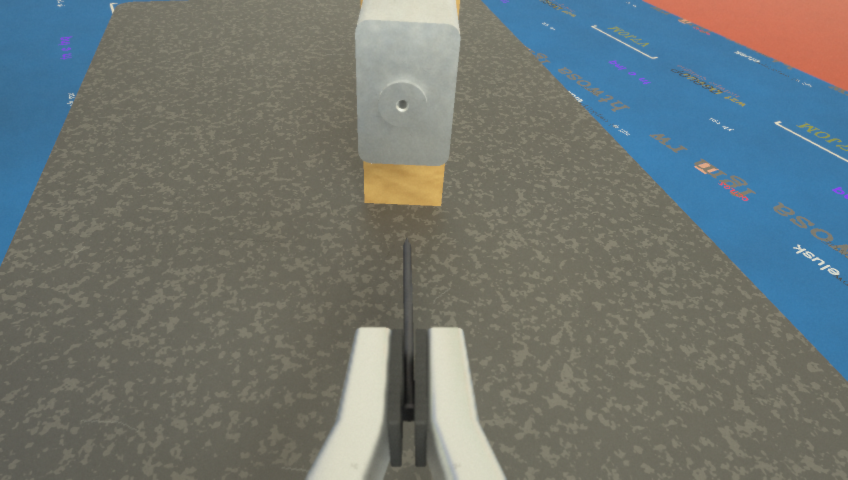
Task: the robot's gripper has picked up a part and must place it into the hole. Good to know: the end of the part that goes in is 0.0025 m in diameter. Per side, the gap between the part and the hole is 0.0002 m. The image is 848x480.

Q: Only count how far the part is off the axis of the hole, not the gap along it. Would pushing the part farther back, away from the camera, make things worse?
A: Yes
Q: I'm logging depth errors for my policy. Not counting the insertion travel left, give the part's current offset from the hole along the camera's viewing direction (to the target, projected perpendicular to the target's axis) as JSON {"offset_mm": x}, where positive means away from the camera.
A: {"offset_mm": 28.8}
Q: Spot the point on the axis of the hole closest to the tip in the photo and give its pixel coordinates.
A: x=399, y=154
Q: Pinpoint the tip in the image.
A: x=406, y=238
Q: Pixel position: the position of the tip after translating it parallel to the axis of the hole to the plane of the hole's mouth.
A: x=408, y=184
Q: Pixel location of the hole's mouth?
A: x=402, y=105
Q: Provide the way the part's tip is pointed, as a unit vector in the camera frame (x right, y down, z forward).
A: [-0.03, -0.66, 0.75]
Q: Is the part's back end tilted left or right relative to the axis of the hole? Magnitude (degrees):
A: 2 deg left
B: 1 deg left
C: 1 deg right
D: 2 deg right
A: D
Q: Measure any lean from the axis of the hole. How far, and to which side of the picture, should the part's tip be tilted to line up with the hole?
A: 2° to the right
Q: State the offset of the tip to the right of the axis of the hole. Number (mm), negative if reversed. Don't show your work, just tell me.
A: 3.2
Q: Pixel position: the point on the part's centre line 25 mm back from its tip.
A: x=407, y=300
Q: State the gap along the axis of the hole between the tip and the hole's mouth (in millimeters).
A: 27.4
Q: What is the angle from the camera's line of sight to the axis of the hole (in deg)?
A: 27
